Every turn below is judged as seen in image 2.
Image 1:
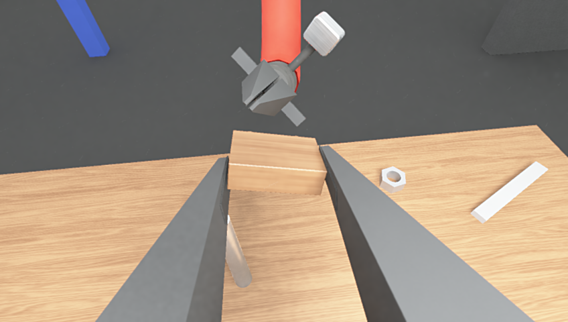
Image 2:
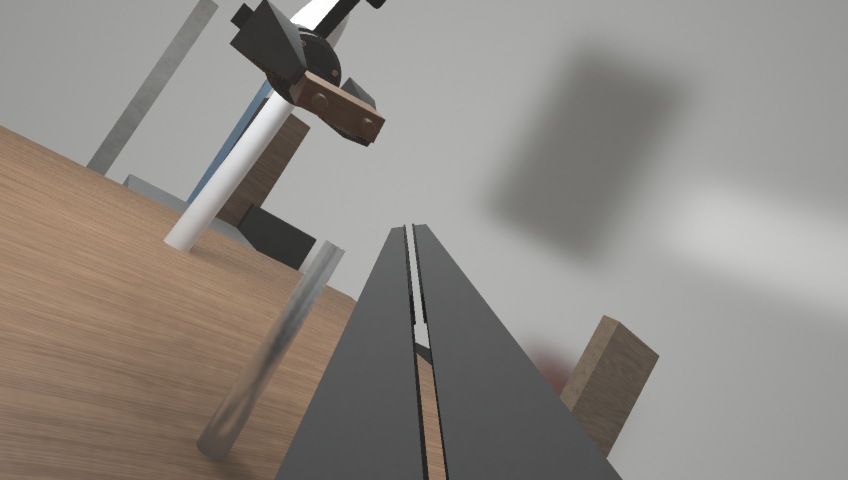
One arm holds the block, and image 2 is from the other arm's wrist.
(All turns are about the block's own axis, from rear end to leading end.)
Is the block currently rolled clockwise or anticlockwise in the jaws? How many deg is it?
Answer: 14° anticlockwise
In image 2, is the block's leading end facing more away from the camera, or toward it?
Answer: toward
